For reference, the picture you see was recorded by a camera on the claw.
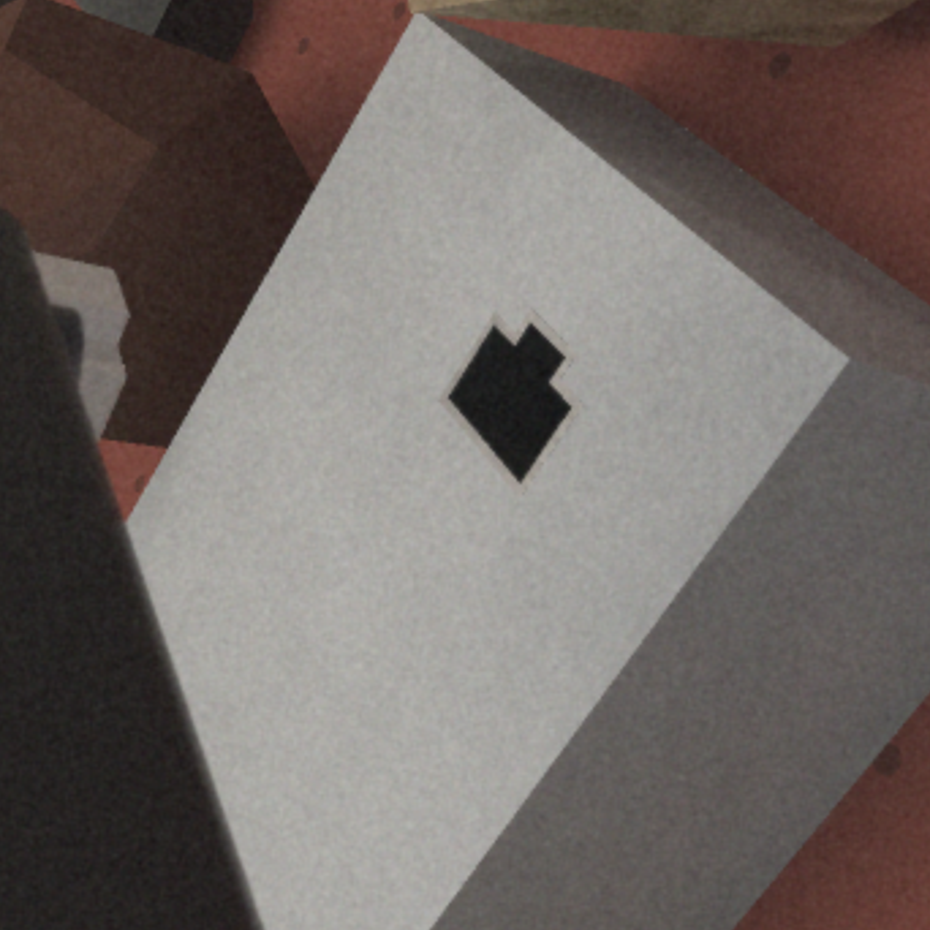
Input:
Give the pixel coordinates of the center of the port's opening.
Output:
(507, 402)
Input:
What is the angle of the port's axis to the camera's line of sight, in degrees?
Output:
53 degrees
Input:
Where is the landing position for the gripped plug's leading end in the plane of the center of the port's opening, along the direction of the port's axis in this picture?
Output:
(627, 522)
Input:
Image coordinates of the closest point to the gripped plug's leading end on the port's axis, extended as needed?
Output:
(23, 254)
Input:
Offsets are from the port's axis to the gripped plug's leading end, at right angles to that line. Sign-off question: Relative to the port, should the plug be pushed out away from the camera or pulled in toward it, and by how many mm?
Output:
Out away from the camera, 15 mm
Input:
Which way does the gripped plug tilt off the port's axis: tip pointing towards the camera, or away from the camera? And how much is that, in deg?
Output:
towards, 8 degrees
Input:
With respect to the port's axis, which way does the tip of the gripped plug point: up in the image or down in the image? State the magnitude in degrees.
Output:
up, 4 degrees
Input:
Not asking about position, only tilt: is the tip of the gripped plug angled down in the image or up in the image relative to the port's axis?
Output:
up
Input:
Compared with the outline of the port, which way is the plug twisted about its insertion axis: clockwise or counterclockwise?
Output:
It's twisted clockwise.
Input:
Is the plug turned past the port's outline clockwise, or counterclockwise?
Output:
clockwise
